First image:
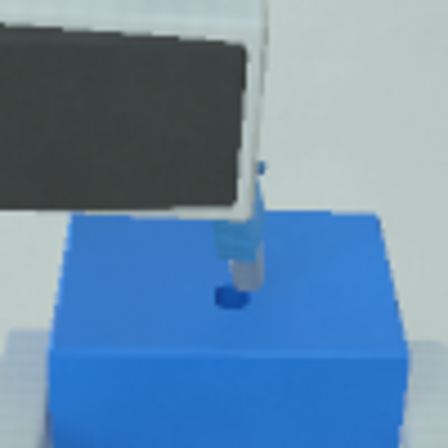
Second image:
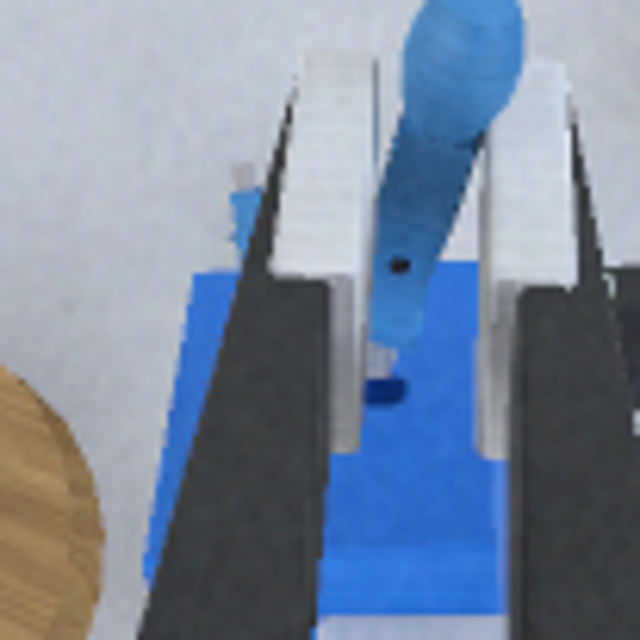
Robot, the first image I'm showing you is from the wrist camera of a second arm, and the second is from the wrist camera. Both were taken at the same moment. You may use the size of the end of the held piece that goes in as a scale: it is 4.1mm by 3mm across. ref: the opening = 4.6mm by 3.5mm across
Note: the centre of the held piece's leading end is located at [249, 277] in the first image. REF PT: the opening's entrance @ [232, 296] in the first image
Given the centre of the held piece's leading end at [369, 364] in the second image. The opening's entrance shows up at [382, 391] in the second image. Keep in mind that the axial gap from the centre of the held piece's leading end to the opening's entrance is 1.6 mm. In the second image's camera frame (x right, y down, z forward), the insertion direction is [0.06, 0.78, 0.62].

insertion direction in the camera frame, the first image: [-0.04, 0.81, 0.59]
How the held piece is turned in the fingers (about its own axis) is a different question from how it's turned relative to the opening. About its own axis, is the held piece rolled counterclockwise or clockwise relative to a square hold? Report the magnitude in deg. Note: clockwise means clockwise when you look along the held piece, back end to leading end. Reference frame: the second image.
Can't tell exactly from this view: probably between 24° clockwise and 8° counterclockwise. I'd look again from closer, or from another side.
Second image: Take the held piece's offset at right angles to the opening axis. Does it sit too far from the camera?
Yes.
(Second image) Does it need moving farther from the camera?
No.
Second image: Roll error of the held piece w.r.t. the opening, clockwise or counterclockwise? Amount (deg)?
Hard to tell from this view: probably between 21° clockwise and 10° counterclockwise. A closer look or another angle would help.
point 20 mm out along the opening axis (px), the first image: [237, 109]
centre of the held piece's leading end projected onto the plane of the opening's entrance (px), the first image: [249, 291]
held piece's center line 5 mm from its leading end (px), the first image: [243, 242]
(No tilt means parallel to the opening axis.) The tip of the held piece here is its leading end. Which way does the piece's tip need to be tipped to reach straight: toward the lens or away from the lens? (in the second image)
Toward the lens, by 12°.
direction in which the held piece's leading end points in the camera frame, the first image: [0.11, 0.61, 0.79]
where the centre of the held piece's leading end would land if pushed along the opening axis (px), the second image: [371, 376]
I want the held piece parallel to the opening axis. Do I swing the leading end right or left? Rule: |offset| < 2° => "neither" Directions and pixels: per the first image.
left
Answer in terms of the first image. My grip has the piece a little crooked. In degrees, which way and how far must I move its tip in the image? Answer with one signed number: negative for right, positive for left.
9°
